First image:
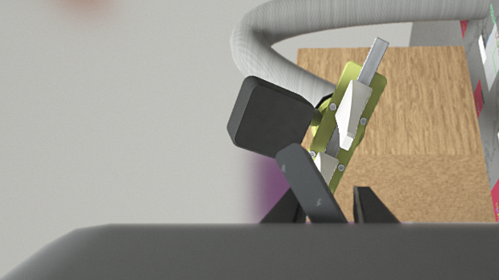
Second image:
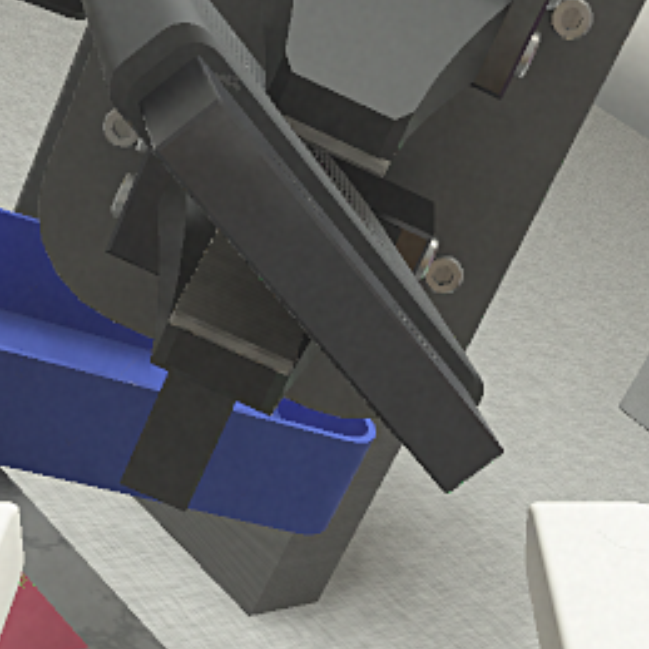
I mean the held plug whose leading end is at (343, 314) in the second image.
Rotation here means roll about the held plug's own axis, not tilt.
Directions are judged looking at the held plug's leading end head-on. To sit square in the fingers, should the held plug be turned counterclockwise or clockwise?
Counterclockwise
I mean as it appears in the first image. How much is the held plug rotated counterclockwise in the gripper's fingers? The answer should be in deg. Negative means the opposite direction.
29
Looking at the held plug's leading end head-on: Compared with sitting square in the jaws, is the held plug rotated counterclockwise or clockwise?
Clockwise
